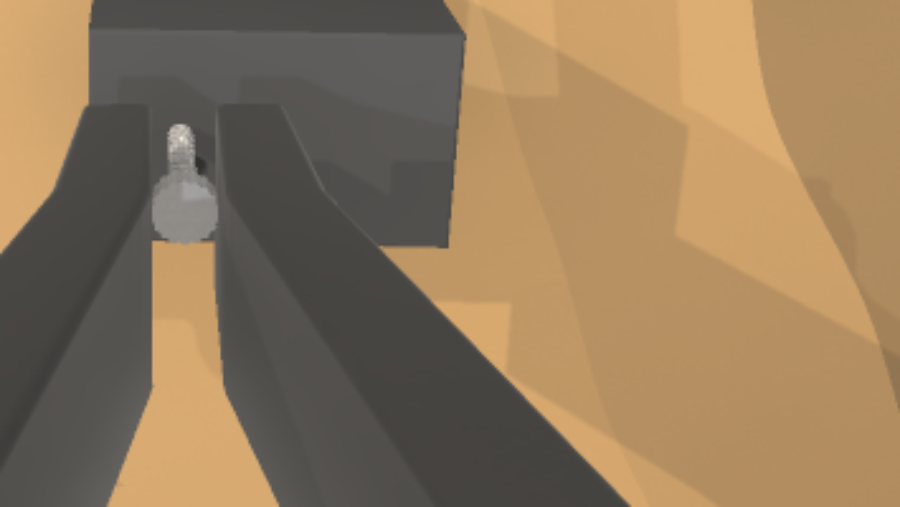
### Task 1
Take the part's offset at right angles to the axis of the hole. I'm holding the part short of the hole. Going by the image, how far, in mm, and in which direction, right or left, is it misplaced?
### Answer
1.3 mm, left
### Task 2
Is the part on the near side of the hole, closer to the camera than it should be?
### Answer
Yes
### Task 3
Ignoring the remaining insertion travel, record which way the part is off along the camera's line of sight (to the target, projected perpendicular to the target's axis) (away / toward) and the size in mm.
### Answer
Toward, 4.9 mm
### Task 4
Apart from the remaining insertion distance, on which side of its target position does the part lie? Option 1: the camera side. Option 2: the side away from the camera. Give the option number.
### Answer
1
